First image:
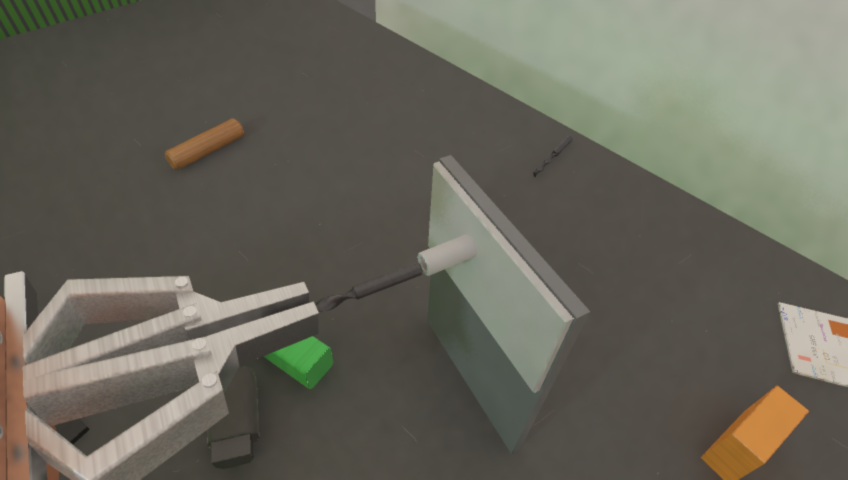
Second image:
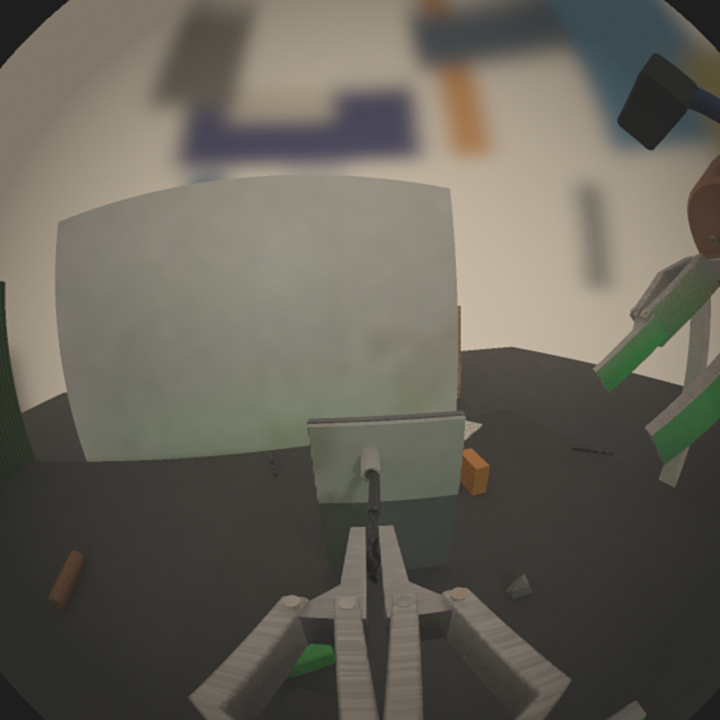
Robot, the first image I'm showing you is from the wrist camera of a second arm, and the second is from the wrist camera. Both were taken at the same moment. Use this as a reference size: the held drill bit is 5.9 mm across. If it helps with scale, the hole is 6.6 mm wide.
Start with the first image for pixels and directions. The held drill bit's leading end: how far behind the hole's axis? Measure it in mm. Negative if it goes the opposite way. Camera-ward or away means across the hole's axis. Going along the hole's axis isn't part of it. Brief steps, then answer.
The first image: leading end at (420, 268), hole at (423, 264)
The second image: leading end at (374, 475), hole at (371, 475)
Let g be the gap along the axis, d the offset away from the first image's camera, and s the offset downward in the first image
s ≈ 1.1 mm
In the first image it looks 1.7 mm out along the axis: 0.95 g + 0.32 d = 1.7
In the second image it looks 1.9 mm across the axis (right is positive): -0.57 d + 0.82 s = 1.9
Solving: g = 2.4 mm, d = -1.8 mm
Answer: -1.8
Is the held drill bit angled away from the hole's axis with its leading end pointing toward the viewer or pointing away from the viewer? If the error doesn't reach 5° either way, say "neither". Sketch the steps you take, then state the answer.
If it were straight, the held drill bit would be seen about 72° from end-on
It's seen about 74° from end-on
Its back end leans 74 - 72 = 2° away from the viewer, so its leading end points toward the viewer
Answer: neither
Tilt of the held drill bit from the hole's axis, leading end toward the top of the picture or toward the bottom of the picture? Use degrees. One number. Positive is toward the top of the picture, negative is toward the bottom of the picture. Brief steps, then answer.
Leading end at (420, 268)
30 mm back along its center line: (355, 292)
If it were straight, that would be at (356, 294)
The difference has a component of 1.7 px toward the top of the picture
At about 2.4 px/mm, that's 1.7 / 2.4 = 0.7 mm
Its back end leans asin(0.7 / 30) = 1° that way, so its leading end points toward the bottom of the picture
Answer: -1
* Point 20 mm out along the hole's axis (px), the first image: (382, 281)
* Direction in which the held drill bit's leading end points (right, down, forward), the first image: [0.90, -0.32, 0.30]
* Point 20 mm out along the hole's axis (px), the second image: (372, 496)
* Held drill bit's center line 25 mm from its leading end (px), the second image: (374, 505)
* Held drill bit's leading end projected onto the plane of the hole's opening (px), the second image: (374, 473)
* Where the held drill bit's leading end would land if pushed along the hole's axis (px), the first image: (425, 266)
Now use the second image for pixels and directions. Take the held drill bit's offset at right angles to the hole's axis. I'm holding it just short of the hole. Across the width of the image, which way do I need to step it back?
To the left.
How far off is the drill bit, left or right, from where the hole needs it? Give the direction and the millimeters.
1.9 mm right
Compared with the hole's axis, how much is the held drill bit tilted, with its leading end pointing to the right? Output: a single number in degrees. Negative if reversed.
3
